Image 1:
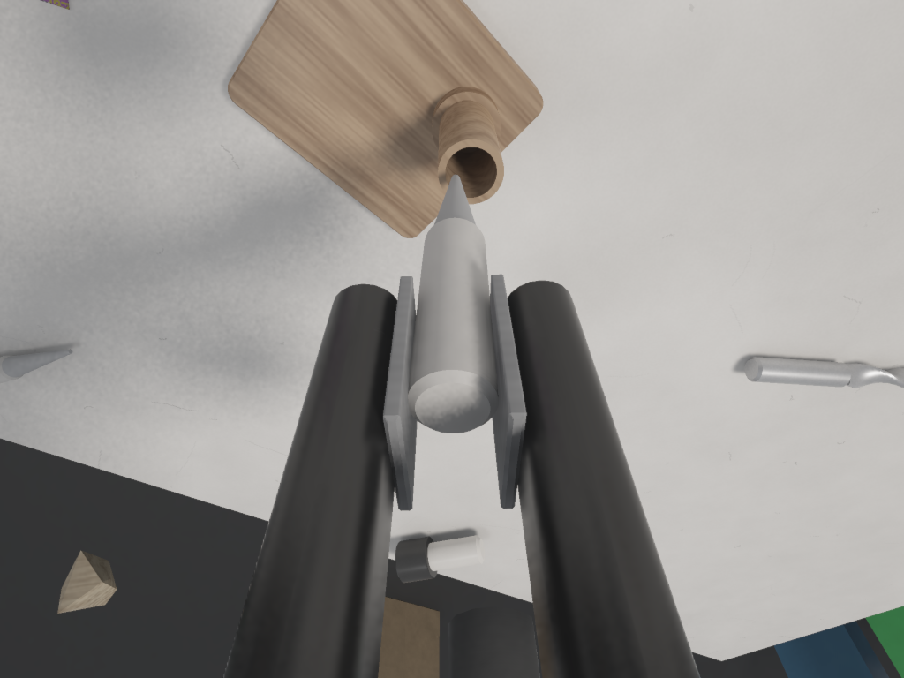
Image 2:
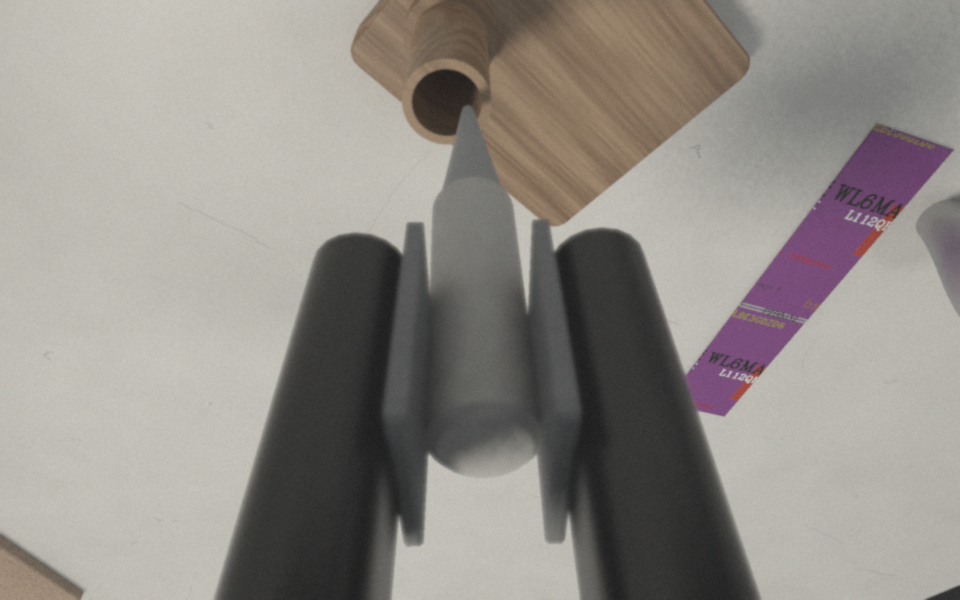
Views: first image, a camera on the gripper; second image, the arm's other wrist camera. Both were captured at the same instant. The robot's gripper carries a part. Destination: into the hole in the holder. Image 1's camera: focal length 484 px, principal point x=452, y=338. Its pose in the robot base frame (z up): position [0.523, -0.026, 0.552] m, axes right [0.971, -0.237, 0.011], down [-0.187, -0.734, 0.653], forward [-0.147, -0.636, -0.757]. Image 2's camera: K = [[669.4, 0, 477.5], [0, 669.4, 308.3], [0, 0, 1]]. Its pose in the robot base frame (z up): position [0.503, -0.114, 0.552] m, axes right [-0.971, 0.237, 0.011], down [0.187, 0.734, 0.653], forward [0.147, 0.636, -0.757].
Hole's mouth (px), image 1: x=471, y=173
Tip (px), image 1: x=455, y=178
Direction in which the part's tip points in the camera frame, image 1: [0.01, -0.64, 0.77]
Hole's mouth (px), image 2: x=446, y=103
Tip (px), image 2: x=467, y=110
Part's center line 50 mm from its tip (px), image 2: x=478, y=313
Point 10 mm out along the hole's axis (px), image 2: x=445, y=130
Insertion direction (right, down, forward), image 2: [-0.01, -0.65, 0.76]
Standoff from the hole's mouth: 3 mm
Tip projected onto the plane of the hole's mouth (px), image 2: x=467, y=103
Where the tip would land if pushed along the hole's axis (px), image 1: x=455, y=173

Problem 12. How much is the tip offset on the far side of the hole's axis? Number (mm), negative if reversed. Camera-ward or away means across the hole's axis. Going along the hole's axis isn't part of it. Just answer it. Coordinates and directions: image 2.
0

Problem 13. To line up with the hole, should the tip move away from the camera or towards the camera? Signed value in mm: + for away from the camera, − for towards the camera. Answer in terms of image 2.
0

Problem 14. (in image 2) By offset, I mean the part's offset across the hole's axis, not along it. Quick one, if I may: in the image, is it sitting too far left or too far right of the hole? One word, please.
right

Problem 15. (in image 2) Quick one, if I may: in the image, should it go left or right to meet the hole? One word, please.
left

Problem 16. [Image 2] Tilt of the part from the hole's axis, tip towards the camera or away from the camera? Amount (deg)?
Towards, 1°

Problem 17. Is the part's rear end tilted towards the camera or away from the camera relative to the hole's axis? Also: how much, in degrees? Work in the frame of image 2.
Away, 1°

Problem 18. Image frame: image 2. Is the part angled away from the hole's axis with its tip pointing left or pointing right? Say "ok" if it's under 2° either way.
ok

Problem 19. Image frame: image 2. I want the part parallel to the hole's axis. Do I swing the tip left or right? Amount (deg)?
Right, 1°

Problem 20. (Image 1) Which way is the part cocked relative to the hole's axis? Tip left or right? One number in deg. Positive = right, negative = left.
1

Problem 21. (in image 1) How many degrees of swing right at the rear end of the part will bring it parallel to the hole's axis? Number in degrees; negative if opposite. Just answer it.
1
